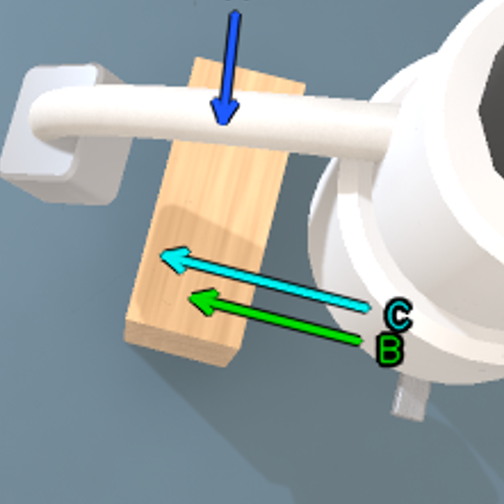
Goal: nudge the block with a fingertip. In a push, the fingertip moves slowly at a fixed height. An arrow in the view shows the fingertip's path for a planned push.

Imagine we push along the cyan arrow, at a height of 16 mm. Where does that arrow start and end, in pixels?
From (365, 308) to (165, 255)

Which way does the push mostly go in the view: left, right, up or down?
left

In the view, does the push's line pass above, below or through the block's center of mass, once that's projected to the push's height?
Below it

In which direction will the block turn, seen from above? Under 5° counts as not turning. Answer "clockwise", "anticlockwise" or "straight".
clockwise
